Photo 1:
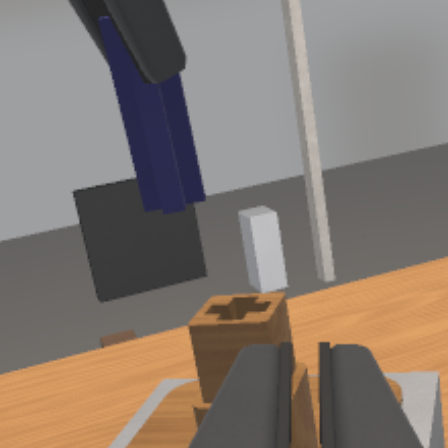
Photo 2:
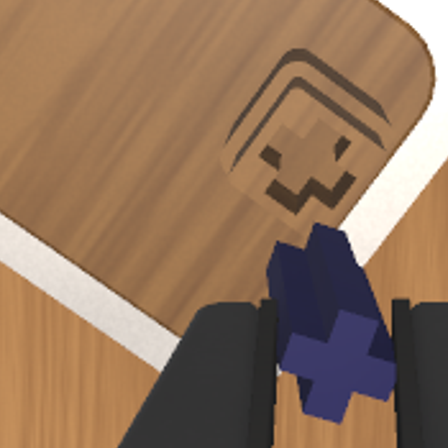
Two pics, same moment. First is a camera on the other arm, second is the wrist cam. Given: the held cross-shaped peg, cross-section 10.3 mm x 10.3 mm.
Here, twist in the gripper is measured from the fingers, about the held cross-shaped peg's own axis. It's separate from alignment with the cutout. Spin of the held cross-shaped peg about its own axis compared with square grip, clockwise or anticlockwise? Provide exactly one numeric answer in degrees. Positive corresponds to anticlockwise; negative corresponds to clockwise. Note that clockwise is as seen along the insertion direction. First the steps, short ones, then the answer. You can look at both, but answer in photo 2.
Across its tip, its midline runs from (271, 255) to (358, 282)
Square in the fingers, that would run from (268, 270) to (360, 267)
So it's rolled about 19° clockwise
So: -19
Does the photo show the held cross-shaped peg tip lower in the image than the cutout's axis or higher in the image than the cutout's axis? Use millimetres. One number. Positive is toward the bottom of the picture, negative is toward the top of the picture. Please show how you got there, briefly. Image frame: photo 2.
Tip at (314, 269), cutout at (307, 167)
Gap along the axis ≈ 21.5 mm
Pushed straight in, it lands at (313, 229)
Its miss has a component of 61.6 px toward the bottom of the picture
Scale that way ≈ 7.77 px/mm
Offset = 61.6 / 7.77 = 7.9 mm
So: 7.9
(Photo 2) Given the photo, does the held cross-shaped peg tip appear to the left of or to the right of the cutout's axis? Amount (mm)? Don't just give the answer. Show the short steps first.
Tip at (314, 269), cutout at (307, 167)
Gap along the axis ≈ 21.5 mm
Pushed straight in, it lands at (313, 229)
Its miss has a component of 6.4 px to the right
Scale that way ≈ 7.9 px/mm
Offset = 6.4 / 7.9 = 0.8 mm
So: right, 0.8 mm
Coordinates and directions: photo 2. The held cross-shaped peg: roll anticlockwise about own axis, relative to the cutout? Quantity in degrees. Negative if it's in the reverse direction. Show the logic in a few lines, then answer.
Across its tip, its midline runs from (271, 255) to (358, 282)
Matched to the cutout, that would run from (277, 243) to (351, 294)
So it's rolled about 18° anticlockwise
So: 18
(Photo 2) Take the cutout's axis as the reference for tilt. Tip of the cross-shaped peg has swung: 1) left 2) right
1
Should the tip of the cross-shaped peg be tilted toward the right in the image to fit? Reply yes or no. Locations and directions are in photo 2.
yes
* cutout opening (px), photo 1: (237, 308)
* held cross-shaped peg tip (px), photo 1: (175, 203)
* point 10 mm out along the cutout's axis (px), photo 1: (228, 255)
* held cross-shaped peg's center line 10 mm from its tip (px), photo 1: (162, 145)
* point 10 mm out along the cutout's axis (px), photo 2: (307, 181)
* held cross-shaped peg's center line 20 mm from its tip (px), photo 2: (330, 328)
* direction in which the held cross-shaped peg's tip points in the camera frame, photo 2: [-0.05, -0.28, 0.96]
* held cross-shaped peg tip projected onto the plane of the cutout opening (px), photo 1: (198, 320)
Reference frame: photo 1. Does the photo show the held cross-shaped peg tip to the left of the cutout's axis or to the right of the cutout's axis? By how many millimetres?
left, 7.4 mm
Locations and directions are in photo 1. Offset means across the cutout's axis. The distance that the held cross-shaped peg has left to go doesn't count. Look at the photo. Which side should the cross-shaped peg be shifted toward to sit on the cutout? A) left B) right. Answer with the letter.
B
